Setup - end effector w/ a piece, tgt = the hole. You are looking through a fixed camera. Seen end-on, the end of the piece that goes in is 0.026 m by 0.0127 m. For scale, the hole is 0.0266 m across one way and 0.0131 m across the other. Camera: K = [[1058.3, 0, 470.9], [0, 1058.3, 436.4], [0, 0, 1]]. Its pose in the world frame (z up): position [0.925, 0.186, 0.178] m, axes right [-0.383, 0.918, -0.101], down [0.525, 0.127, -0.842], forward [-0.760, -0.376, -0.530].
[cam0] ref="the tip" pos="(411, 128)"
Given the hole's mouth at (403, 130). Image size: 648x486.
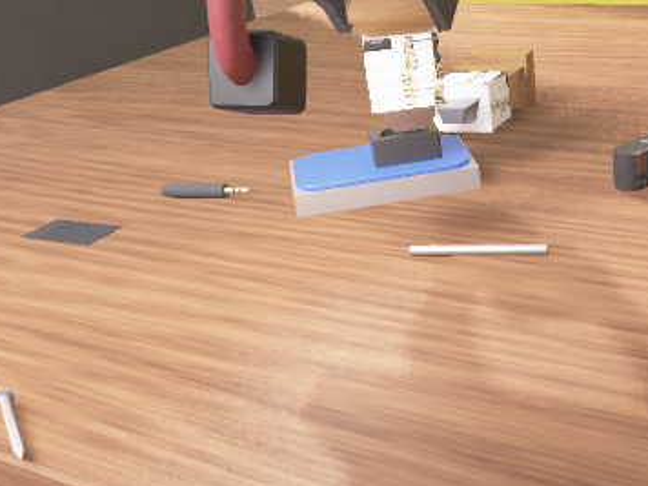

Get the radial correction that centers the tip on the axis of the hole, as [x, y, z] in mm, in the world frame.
[-2.4, -6.2, 0.0]
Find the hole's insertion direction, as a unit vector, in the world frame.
[0.00, 0.00, -1.00]
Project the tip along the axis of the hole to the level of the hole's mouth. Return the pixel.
(411, 131)
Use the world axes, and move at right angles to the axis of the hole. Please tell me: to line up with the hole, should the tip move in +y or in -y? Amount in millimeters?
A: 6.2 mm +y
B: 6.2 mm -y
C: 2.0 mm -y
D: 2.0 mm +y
B
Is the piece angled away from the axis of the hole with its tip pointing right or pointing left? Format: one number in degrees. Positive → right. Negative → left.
0.0
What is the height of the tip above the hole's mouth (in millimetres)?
1.8 mm
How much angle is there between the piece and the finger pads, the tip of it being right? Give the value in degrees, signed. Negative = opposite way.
0.0
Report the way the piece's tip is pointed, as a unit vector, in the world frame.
[0.00, 0.00, -1.00]
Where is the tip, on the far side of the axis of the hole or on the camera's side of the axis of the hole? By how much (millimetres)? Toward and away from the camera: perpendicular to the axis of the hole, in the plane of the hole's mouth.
Hard to tell from this view: somewhere between 7.0 mm to the camera's side and 7.0 mm to the far side. A closer look or another angle would help.
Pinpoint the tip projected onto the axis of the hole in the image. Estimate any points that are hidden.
(402, 126)
